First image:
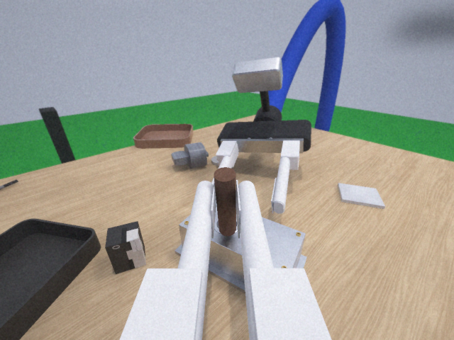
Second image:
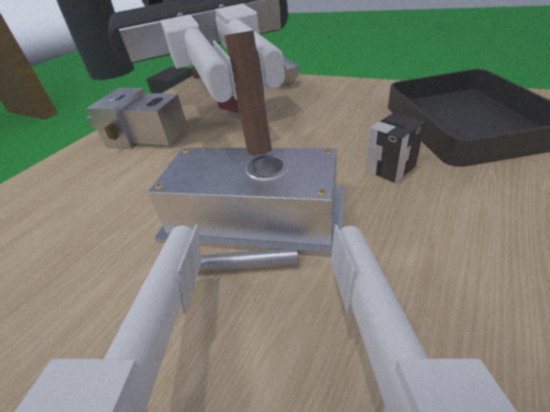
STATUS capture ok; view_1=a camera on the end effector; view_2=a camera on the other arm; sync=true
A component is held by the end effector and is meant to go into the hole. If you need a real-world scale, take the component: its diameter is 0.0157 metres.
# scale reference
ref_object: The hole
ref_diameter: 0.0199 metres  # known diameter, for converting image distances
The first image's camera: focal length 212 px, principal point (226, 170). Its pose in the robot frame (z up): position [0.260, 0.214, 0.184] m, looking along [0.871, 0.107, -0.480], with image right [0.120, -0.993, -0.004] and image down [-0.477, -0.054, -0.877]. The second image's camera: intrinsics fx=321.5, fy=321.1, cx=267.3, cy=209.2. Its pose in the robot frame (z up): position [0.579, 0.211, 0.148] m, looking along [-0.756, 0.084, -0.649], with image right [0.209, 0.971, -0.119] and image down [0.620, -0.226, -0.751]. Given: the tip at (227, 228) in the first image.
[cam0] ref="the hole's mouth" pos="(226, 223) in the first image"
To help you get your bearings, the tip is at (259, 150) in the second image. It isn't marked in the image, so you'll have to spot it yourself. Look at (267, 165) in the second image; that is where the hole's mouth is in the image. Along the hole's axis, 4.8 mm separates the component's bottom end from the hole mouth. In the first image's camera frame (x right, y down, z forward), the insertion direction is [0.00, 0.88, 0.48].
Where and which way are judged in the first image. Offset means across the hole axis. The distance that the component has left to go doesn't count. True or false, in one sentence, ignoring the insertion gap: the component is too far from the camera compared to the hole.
False, it is not too far from the camera.

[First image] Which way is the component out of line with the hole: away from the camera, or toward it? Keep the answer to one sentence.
It is out of line toward the camera.

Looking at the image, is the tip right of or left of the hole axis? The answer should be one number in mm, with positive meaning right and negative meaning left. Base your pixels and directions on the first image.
0.7

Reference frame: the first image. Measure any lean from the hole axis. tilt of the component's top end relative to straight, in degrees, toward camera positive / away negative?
+11°
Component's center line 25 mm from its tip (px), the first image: (226, 211)
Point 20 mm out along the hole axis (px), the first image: (226, 207)
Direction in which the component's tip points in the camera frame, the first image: [0.03, 0.77, 0.64]
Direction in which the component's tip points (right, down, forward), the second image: [0.15, 0.86, 0.49]
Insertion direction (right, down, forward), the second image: [0.12, 0.75, 0.65]
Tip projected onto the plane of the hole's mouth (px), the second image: (260, 157)
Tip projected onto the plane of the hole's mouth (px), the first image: (227, 232)
